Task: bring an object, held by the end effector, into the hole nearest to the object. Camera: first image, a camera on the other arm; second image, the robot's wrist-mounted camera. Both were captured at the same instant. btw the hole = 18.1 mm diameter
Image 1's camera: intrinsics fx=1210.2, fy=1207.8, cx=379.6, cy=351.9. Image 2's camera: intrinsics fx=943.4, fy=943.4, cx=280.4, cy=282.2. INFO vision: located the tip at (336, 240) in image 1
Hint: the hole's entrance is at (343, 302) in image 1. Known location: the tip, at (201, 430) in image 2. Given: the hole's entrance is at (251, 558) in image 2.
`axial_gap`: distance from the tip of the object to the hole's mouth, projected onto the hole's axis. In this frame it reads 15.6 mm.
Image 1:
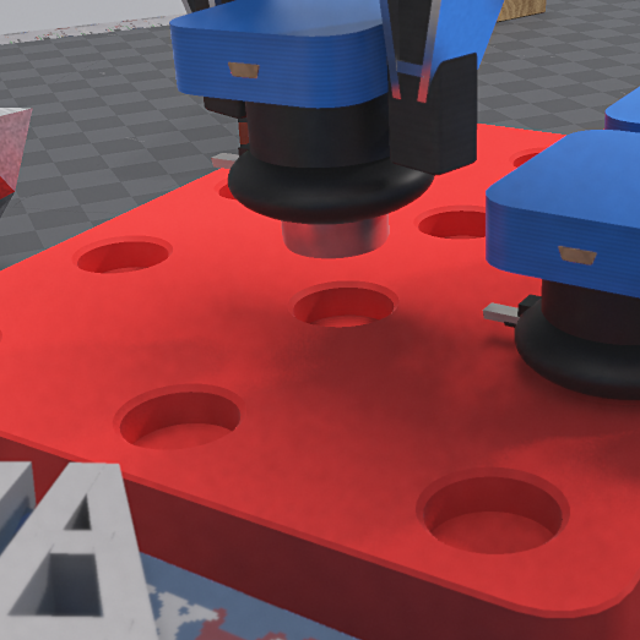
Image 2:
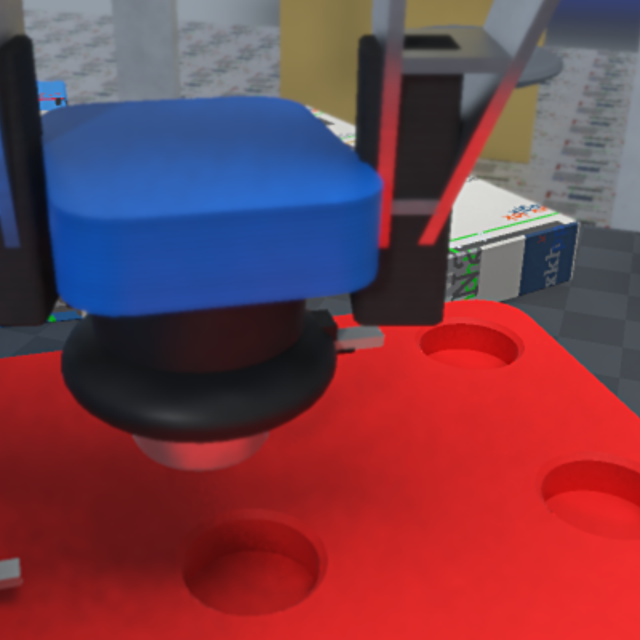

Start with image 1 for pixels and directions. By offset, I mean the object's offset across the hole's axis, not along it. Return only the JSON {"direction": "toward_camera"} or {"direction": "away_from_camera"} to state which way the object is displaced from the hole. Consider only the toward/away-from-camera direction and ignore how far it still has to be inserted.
{"direction": "toward_camera"}

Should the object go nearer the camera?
No

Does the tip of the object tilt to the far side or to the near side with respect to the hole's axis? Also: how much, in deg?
Near side, 1°

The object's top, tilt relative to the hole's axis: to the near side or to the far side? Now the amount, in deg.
Far side, 1°
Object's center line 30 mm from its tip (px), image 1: (323, 59)
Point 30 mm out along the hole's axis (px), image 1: (334, 140)
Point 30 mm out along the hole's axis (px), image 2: (247, 358)
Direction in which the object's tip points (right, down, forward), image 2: [-0.02, 0.90, 0.43]
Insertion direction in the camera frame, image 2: [0.00, 0.90, 0.43]
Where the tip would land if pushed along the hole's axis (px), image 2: (205, 526)
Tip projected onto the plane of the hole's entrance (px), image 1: (340, 324)
